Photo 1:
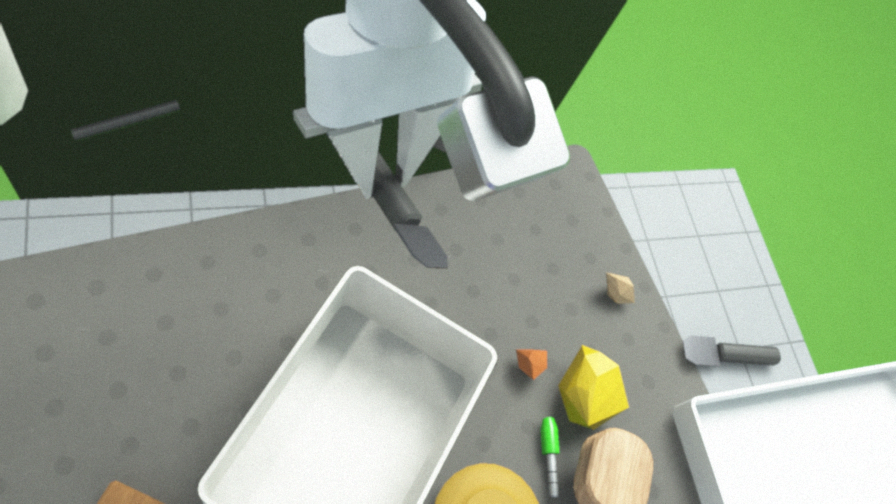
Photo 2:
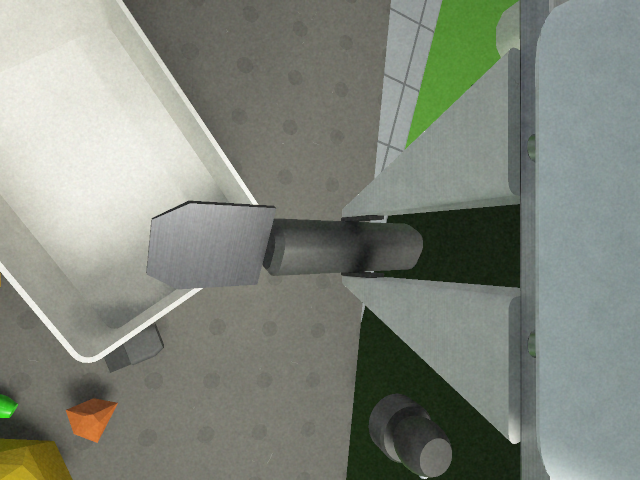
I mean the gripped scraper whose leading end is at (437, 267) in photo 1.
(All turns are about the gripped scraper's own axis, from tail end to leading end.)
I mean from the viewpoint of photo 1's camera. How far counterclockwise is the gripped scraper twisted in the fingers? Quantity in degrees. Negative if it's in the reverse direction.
-30

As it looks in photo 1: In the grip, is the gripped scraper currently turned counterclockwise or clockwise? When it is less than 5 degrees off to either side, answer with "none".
Clockwise

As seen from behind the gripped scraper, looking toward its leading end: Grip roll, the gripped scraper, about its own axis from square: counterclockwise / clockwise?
Counterclockwise
